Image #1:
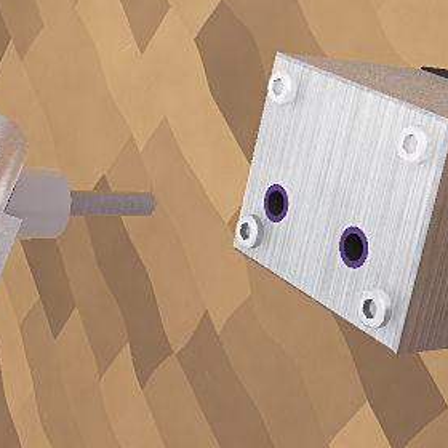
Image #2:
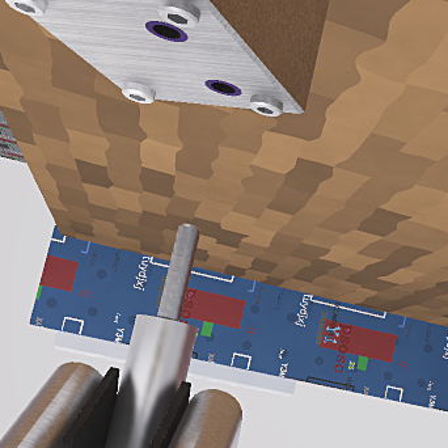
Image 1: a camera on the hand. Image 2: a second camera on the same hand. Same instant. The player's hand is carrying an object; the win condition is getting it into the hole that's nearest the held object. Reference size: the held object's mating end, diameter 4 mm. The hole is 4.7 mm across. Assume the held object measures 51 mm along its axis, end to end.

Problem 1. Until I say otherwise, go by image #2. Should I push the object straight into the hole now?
Yes. It's lined up and straight, so slide it straight in.
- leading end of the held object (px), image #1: (151, 203)
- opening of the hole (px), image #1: (276, 203)
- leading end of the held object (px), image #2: (190, 225)
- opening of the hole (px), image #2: (223, 87)
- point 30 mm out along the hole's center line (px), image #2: (187, 241)
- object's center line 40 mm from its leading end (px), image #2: (139, 443)
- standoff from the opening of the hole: 27.1 mm
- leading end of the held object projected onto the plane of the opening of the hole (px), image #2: (223, 87)
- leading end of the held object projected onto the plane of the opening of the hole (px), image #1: (276, 204)

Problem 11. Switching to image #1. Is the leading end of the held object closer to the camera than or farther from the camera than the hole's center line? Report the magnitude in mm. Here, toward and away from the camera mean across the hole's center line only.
closer, 0.2 mm
